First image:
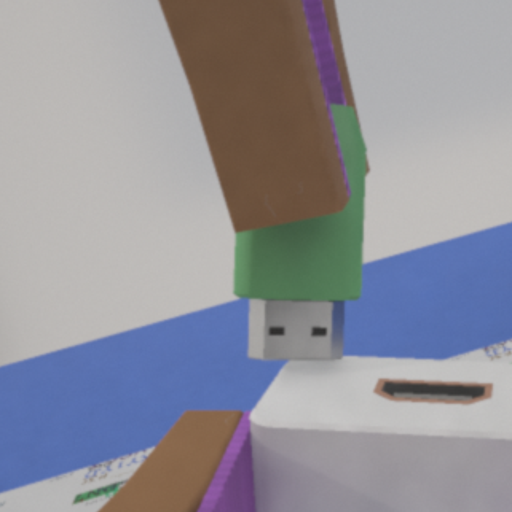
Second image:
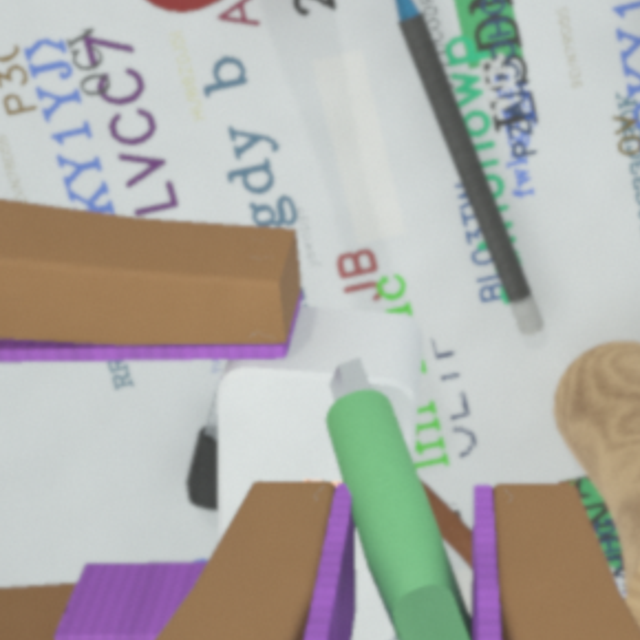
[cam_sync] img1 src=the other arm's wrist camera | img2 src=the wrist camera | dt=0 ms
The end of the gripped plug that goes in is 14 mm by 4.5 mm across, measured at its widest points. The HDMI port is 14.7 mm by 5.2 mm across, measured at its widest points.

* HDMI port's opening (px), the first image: x=432, y=391
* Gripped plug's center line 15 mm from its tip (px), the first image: x=299, y=258
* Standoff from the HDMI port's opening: 2.0 mm
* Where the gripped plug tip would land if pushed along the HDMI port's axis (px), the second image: x=359, y=398
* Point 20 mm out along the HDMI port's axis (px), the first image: x=432, y=256
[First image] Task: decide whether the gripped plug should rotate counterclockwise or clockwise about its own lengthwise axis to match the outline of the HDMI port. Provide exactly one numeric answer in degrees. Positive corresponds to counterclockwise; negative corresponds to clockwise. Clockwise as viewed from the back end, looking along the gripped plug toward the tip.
-19.5
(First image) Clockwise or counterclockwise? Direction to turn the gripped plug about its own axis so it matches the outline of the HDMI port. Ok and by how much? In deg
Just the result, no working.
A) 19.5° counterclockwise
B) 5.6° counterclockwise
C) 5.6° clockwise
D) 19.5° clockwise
D
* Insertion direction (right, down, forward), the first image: [0.00, 0.96, 0.27]
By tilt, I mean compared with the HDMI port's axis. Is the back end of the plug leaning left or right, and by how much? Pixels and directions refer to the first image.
Right, 3.4°
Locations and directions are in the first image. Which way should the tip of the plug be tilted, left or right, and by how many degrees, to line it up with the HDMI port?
Right, 3.4 degrees
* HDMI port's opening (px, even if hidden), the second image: x=311, y=531
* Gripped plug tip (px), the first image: x=295, y=358
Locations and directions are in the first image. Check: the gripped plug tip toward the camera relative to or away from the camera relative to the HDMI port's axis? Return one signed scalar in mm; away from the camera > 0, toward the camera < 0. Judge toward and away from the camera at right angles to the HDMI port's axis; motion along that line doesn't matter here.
9.4
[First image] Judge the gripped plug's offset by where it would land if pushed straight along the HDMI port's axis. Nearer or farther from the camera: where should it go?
nearer
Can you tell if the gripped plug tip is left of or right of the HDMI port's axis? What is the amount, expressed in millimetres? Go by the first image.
Left, 19.7 mm
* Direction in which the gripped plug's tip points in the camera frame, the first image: [-0.03, 1.00, 0.00]
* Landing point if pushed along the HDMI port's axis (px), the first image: x=296, y=370
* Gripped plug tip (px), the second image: x=358, y=407
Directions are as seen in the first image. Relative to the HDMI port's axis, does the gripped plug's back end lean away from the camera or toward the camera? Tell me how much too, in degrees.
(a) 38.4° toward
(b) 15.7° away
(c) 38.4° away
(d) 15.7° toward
b
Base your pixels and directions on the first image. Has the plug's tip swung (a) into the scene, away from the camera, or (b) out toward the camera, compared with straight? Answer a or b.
b
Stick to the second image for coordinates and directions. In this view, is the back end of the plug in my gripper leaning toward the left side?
No
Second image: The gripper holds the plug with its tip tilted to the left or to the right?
The tip is tilted to the left.
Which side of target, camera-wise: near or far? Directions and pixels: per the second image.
Near.
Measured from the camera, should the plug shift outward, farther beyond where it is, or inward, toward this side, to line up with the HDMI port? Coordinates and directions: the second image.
Outward
